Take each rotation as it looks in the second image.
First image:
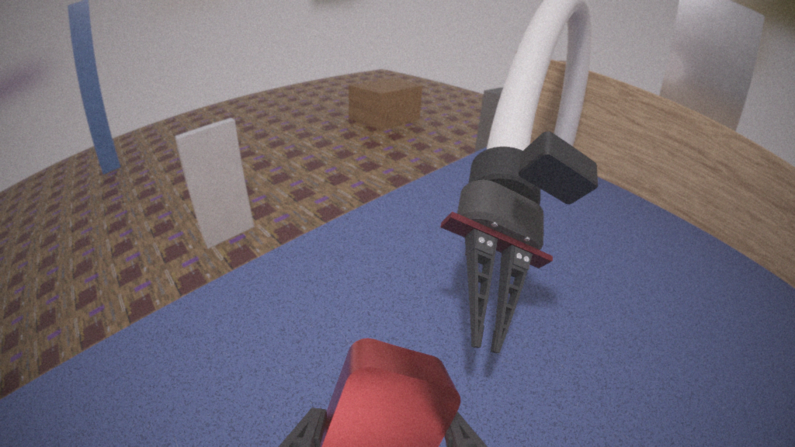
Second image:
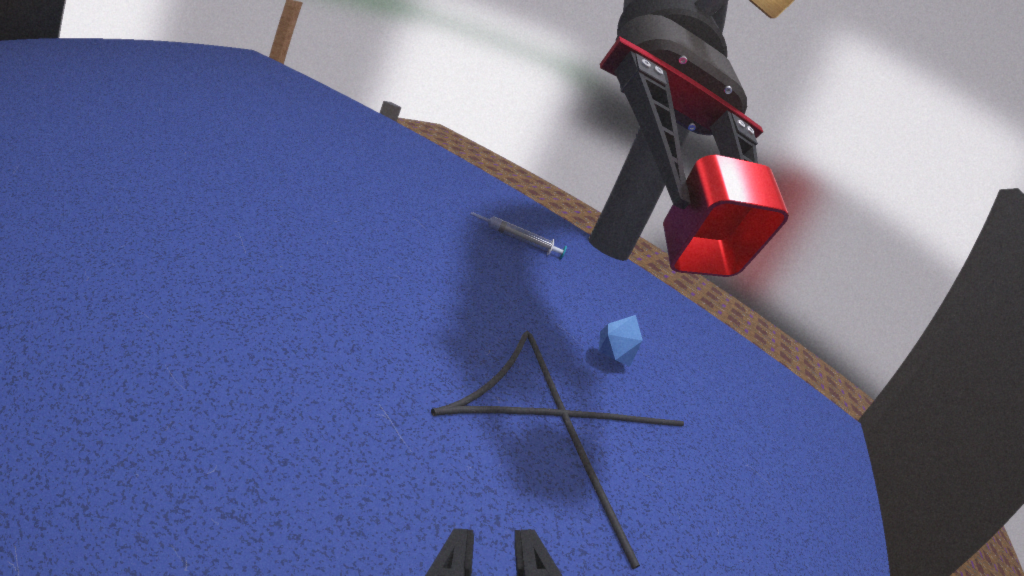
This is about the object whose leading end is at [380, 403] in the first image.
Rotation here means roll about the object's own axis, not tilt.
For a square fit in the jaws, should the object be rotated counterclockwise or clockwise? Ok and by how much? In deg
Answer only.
Clockwise, 19°
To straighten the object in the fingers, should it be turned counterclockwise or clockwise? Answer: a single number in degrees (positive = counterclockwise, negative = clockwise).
-19
